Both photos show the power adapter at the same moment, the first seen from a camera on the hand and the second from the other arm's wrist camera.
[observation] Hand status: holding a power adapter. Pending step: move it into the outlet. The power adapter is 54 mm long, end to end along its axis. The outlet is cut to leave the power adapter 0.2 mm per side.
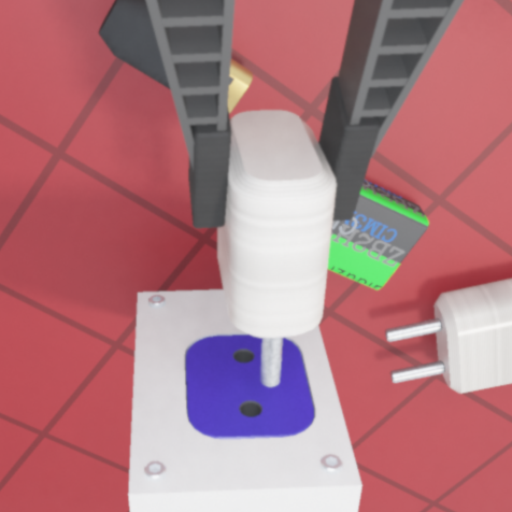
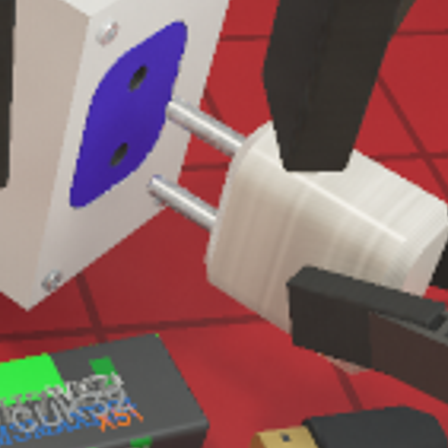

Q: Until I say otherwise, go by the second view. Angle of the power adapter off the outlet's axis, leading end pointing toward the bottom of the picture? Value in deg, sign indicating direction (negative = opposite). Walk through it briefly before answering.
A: Leading end at (161, 145)
30 mm back along its center line: (293, 227)
If it were straight, that would be at (292, 229)
The difference has a component of 2.4 px toward the top of the picture
At about 5.65 px/mm, that's 2.4 / 5.65 = 0.4 mm
Its back end leans asin(0.4 / 30) = 1° that way, so its leading end points toward the bottom of the picture
Answer: +1

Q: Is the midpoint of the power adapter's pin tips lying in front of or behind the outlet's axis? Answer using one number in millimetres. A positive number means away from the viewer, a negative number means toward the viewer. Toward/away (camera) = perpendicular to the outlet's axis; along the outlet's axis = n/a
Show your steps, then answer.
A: The second view: leading end at (161, 145), outlet at (128, 117)
The first view: leading end at (263, 353), outlet at (247, 381)
Let g be the gap along the axis, d the offset away from the second view's camera, and s the offset downward in the second view
s ≈ 1.1 mm
In the second view it looks 7.9 mm out along the axis: 0.92 g + 0.38 d = 7.9
In the first view it looks 3.7 mm across the axis (right is positive): -0.82 d + 0.58 s = 3.7
Solving: g = 10.1 mm, d = -3.7 mm
Answer: -3.7

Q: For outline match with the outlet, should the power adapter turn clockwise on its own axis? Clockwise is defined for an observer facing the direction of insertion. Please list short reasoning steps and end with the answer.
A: Across its leading end, its midline runs from (150, 190) to (171, 97)
Matched to the outlet, that would run from (149, 192) to (173, 96)
So it's rolled about 2° anticlockwise
Answer: yes
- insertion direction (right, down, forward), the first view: [0.01, 0.82, 0.57]
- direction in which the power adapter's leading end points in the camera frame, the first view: [0.01, 0.81, 0.59]
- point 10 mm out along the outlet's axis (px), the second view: (169, 143)
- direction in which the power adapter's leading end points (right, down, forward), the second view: [-0.75, -0.53, 0.40]
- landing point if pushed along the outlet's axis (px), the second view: (118, 118)
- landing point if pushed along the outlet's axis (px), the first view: (262, 385)
